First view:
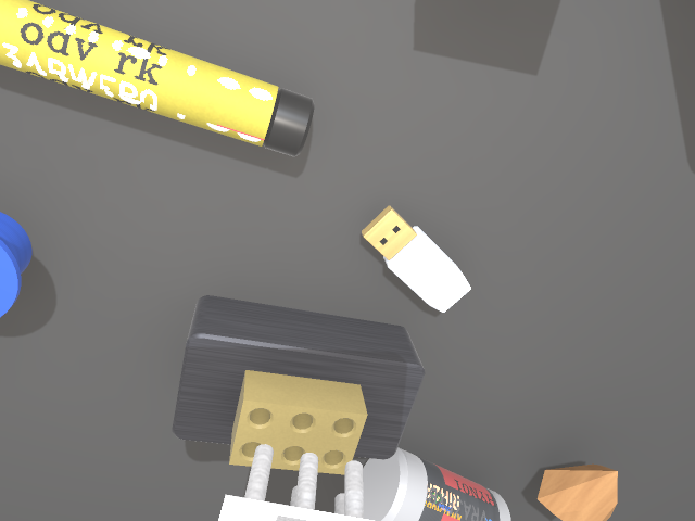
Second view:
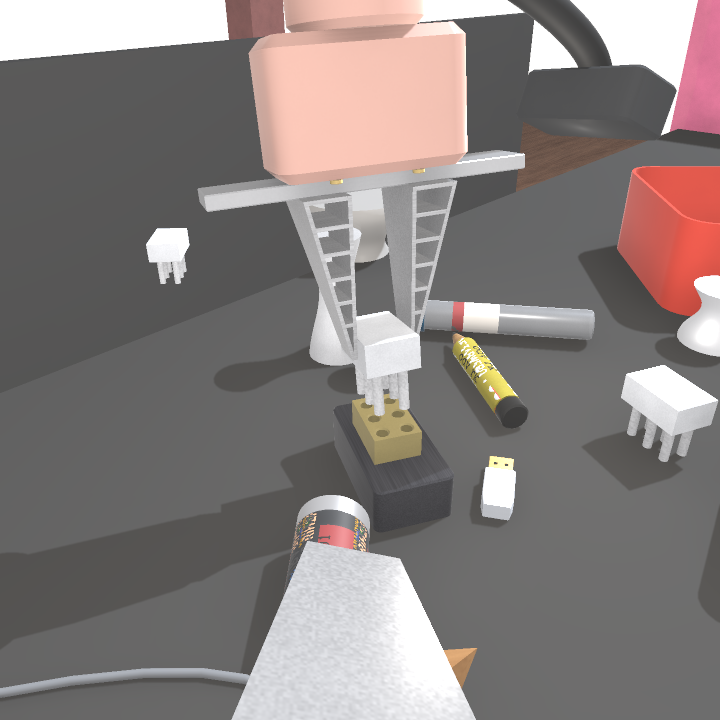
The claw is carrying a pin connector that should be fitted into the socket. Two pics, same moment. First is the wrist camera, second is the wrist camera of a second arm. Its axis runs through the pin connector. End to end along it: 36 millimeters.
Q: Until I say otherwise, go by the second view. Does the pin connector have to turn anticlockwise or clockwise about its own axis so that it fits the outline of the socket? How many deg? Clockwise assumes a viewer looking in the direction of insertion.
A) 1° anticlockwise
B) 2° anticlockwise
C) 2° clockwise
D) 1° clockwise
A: C

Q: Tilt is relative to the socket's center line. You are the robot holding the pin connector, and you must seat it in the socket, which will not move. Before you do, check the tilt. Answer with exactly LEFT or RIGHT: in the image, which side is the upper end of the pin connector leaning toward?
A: LEFT

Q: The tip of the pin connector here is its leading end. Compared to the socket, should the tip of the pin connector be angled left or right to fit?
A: Left.

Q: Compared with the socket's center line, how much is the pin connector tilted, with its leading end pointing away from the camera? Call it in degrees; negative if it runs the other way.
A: -7

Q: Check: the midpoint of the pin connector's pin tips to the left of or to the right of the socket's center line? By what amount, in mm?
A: 1.5 mm left

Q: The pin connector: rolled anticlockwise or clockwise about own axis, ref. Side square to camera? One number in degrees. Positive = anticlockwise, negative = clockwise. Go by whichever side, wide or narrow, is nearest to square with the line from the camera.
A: 19

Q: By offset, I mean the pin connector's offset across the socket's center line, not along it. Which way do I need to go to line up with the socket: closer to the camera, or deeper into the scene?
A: Deeper into the scene.

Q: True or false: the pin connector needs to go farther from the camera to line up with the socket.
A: True
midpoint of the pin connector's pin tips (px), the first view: x=305, y=475
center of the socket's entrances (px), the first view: x=298, y=439
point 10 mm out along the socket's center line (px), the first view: x=300, y=466
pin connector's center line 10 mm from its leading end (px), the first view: x=301, y=506
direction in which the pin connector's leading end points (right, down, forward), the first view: [0.01, -0.41, 0.91]
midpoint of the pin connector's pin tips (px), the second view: x=382, y=399
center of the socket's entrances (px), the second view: x=385, y=415
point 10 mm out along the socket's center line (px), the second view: x=385, y=398
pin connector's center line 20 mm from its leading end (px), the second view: x=379, y=360
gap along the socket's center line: 10.8 mm
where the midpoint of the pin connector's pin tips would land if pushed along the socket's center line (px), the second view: x=382, y=418
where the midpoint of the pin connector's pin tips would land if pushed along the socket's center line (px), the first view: x=302, y=446

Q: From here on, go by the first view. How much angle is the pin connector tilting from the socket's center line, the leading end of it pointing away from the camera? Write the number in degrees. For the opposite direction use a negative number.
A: 1

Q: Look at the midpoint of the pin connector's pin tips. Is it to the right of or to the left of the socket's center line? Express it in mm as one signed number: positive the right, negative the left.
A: 1.2

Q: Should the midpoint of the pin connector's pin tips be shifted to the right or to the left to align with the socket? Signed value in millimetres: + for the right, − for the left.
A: -1.2

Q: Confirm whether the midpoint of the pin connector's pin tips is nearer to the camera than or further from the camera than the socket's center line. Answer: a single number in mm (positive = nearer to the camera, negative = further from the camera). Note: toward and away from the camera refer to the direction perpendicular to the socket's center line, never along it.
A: -2.7

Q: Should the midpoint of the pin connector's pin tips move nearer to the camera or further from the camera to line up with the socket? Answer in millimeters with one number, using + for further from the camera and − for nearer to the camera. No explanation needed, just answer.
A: -2.7
